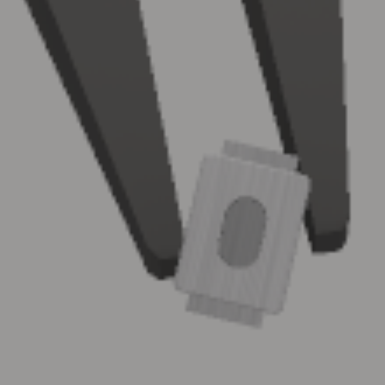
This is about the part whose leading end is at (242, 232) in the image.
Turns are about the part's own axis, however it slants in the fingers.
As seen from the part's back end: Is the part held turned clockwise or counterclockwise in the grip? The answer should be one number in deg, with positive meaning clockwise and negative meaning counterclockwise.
-22
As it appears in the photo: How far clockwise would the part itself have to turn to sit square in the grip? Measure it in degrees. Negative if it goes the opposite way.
-22
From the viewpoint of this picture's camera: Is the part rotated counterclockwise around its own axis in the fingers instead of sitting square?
no
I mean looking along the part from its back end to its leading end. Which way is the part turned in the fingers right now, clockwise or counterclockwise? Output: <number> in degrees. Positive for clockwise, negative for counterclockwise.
-22
